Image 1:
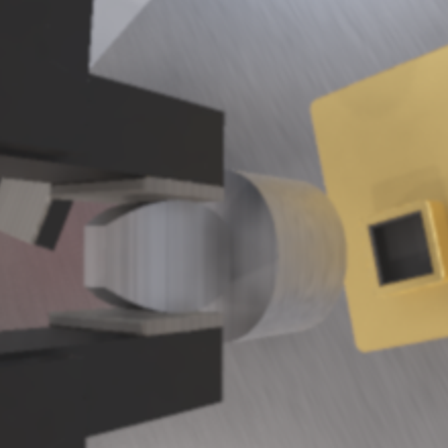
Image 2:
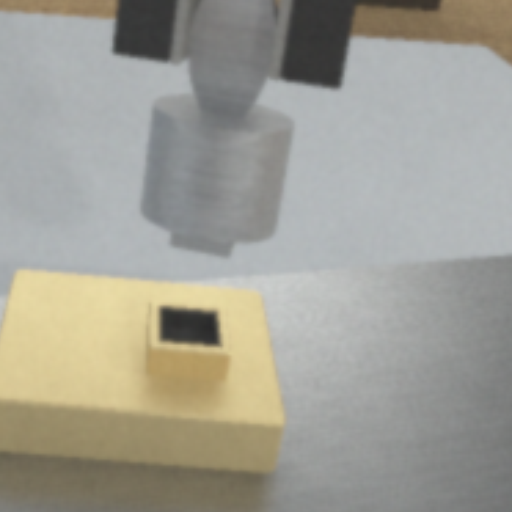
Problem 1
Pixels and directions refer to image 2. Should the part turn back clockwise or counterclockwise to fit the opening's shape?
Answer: counterclockwise
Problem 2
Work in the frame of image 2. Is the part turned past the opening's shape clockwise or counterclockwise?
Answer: clockwise
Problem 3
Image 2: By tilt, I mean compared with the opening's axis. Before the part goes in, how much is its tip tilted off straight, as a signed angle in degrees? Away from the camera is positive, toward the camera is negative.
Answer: -6°
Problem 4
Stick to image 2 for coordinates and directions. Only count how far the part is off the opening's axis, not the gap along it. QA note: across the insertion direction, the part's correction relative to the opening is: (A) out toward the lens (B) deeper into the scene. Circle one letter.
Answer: B
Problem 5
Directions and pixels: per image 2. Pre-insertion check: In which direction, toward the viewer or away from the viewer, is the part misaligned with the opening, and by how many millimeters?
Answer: Toward the viewer, 7.1 mm
